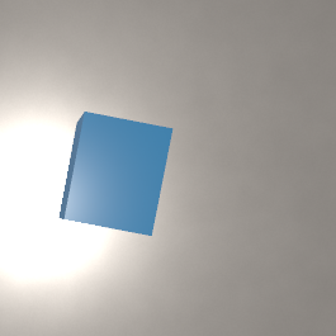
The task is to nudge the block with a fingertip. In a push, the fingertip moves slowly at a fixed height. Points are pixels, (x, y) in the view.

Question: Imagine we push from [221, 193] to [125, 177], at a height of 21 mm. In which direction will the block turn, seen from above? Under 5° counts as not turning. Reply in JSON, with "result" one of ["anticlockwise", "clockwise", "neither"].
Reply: {"result": "neither"}

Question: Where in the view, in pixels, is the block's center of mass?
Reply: [112, 176]
